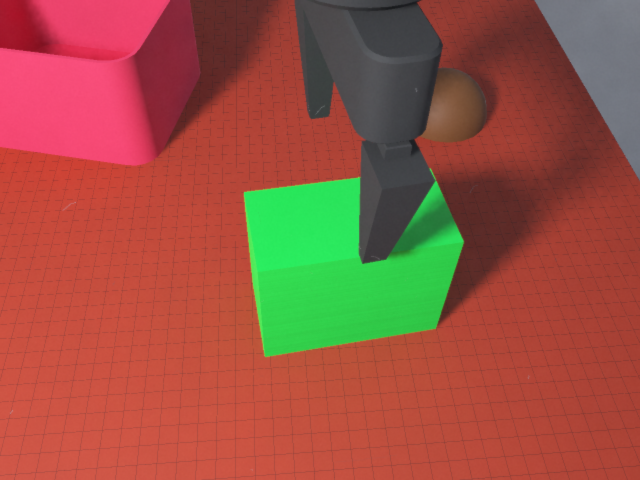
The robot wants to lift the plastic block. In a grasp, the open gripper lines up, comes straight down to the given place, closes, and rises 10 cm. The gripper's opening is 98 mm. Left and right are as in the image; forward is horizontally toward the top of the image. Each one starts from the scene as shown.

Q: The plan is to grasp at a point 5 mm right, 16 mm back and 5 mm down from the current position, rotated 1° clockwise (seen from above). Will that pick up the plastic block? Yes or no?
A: No

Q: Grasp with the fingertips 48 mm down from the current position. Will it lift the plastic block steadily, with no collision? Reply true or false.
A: true

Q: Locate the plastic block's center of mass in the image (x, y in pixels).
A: (346, 264)

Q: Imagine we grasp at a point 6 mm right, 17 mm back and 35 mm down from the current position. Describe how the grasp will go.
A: It's held firmly, and lifts cleanly.

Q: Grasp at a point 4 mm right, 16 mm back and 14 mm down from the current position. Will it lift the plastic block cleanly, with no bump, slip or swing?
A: Yes.

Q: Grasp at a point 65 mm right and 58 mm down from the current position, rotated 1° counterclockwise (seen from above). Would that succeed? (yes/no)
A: no

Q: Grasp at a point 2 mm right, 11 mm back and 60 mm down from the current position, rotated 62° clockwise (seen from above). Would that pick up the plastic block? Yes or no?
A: No

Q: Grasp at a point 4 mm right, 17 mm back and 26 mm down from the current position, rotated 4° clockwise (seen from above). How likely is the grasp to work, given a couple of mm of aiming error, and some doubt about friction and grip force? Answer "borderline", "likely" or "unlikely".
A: likely

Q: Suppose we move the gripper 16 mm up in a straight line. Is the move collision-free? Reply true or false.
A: true

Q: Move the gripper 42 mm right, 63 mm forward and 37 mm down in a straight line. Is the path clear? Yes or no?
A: No

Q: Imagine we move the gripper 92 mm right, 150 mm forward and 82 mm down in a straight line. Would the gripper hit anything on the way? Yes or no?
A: Yes
